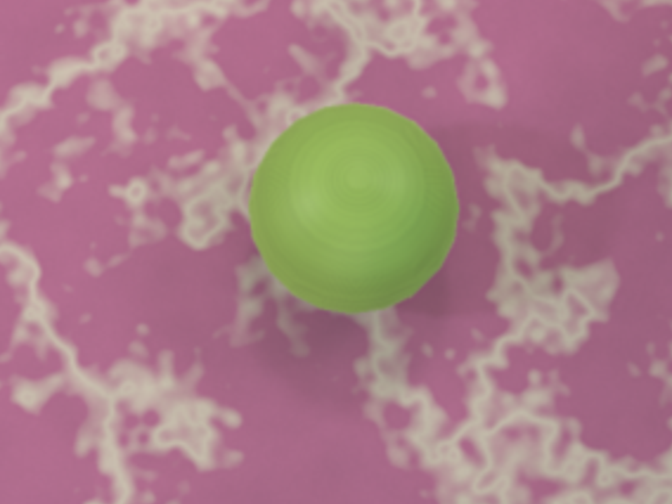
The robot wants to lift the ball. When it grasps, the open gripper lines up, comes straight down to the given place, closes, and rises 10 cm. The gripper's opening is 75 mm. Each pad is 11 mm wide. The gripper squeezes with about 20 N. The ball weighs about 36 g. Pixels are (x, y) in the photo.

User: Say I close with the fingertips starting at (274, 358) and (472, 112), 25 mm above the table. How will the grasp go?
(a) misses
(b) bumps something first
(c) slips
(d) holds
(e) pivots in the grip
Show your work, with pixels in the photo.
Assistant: Way in: clear.
The fingers overlap it by 23 mm from their tips.
Width at the pads: 47 mm
Once gripped, the pads press on it about 15° from head-on.
Weight: about 36 g
Center of mass: (353, 208), 8 mm horizontally from the middle of where it's gripped
The pads can hold that.
Answer: d
